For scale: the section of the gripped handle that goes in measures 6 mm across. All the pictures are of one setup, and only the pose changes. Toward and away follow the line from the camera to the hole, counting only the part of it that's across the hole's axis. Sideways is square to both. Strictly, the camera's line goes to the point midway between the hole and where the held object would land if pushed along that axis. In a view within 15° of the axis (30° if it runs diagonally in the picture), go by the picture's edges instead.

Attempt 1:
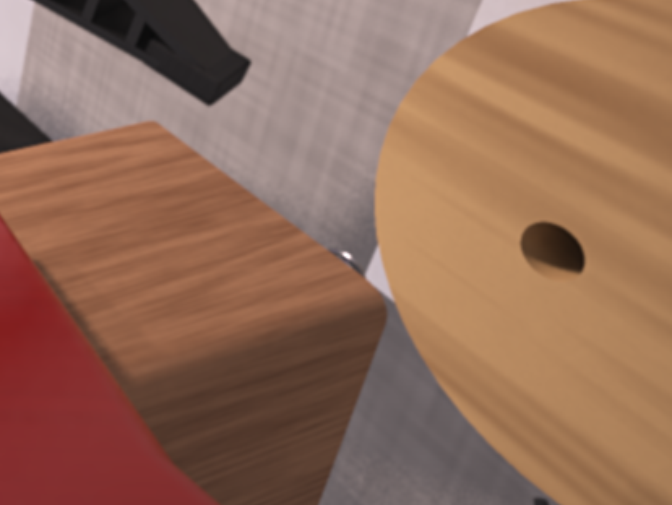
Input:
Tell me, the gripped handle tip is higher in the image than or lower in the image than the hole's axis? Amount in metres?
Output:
0.0031 m higher
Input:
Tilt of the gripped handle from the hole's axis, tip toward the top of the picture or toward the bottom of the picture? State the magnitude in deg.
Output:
2° up
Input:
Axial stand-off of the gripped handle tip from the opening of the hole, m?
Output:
0.0299 m

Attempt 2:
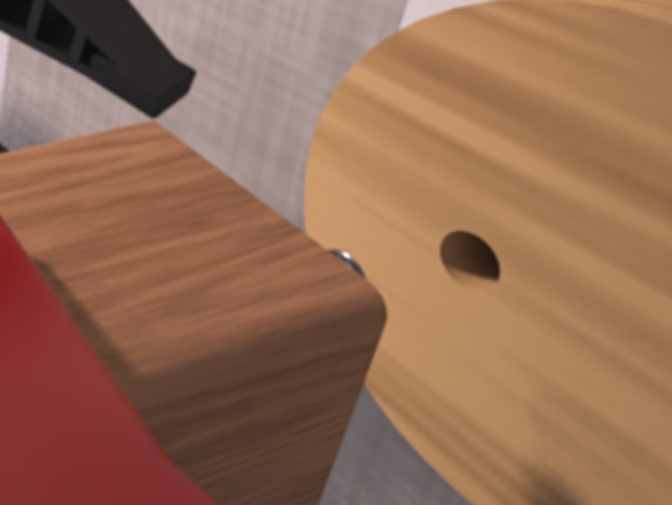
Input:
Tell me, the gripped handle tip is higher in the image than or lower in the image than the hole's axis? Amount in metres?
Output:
0.0022 m higher
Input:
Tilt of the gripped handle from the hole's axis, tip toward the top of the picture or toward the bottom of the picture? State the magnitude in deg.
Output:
0°
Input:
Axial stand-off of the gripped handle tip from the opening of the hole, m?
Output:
0.0192 m

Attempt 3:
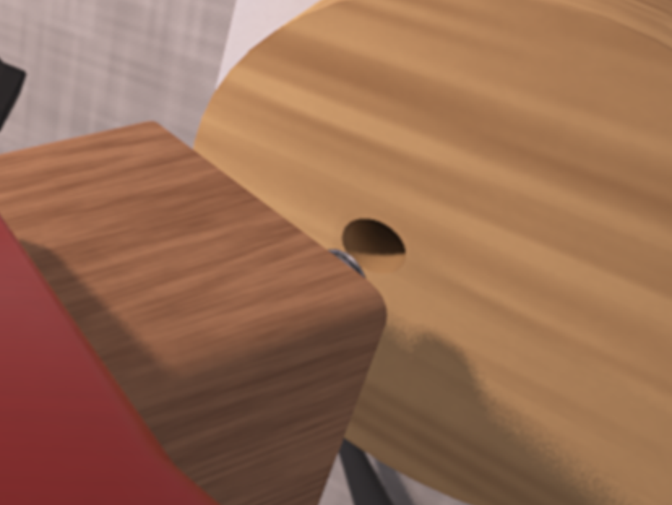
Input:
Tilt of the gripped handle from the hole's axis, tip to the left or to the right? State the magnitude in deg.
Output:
21° right
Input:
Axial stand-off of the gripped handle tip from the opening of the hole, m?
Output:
0.0111 m

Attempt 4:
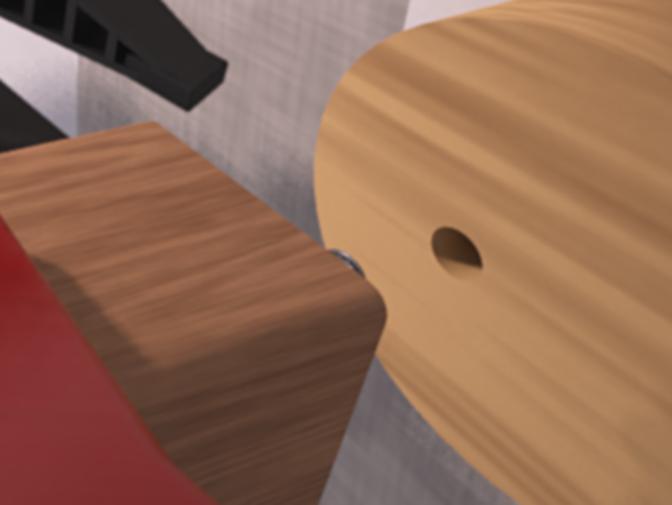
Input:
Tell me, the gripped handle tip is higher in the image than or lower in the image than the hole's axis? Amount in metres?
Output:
0.0018 m higher
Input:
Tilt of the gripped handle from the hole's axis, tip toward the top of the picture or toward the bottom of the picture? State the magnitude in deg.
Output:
2° down
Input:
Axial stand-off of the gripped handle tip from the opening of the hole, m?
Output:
0.0241 m

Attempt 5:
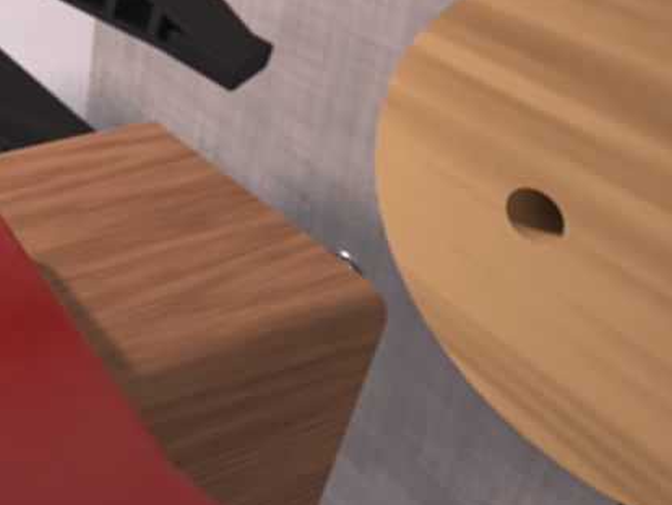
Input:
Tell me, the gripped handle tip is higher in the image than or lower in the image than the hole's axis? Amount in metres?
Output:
0.0011 m lower
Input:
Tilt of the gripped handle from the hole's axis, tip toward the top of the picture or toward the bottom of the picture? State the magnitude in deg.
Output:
2° up
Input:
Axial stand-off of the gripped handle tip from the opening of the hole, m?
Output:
0.0301 m

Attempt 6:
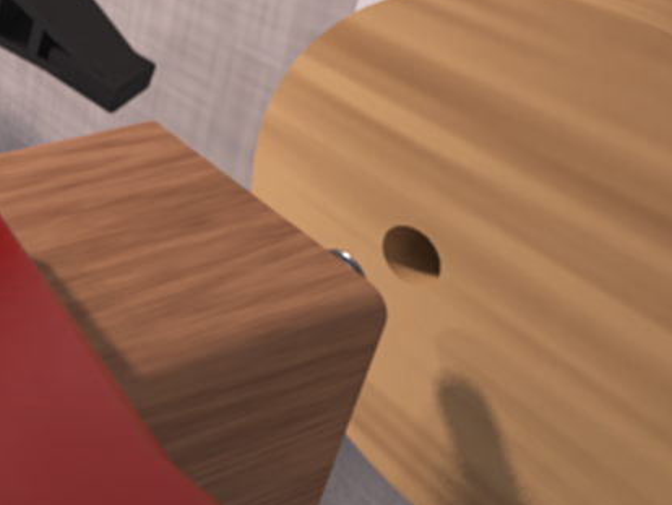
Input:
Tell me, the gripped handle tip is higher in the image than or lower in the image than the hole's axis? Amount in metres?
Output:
0.0000 m
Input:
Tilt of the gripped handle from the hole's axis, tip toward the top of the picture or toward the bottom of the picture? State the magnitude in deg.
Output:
0°
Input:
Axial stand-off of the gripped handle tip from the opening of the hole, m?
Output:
0.0106 m

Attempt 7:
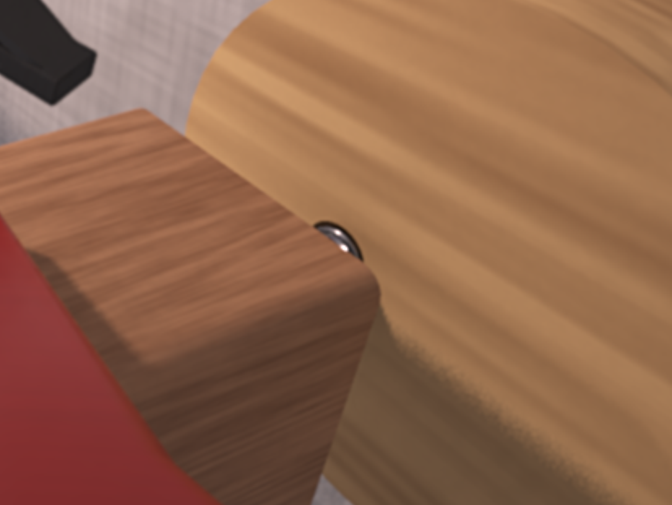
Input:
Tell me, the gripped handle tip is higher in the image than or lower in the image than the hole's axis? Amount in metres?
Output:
0.0002 m lower
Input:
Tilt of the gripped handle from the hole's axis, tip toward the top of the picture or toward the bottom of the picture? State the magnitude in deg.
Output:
1° down
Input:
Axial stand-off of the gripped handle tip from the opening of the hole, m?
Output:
0.0002 m

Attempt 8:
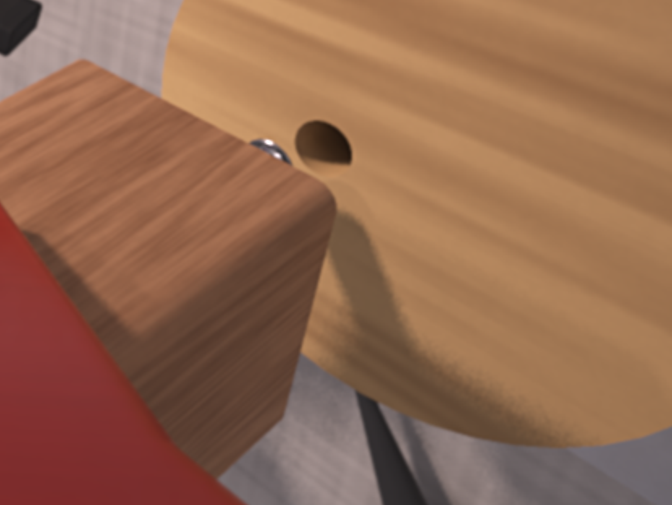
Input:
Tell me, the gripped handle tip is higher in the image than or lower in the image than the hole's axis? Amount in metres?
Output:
0.0013 m higher
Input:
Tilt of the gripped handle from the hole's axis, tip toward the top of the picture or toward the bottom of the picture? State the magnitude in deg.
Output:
4° up
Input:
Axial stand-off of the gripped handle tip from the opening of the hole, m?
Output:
0.0073 m
